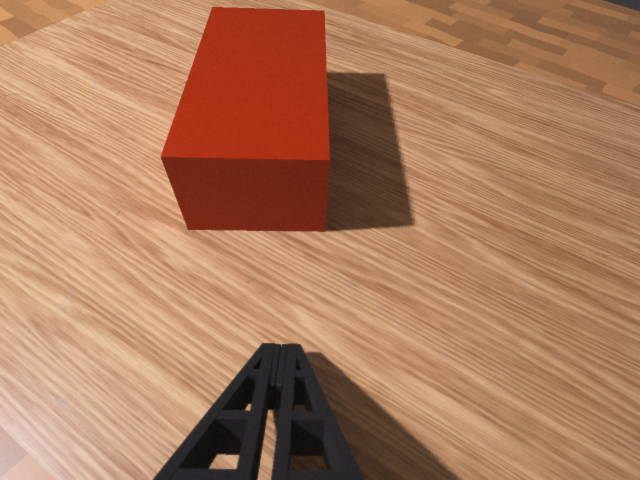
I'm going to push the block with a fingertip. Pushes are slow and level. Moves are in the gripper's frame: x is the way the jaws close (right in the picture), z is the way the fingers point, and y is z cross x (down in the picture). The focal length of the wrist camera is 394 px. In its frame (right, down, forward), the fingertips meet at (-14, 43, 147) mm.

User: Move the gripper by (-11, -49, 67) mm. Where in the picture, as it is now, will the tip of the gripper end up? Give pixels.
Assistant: (271, 192)

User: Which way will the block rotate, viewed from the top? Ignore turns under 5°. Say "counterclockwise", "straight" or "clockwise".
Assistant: straight
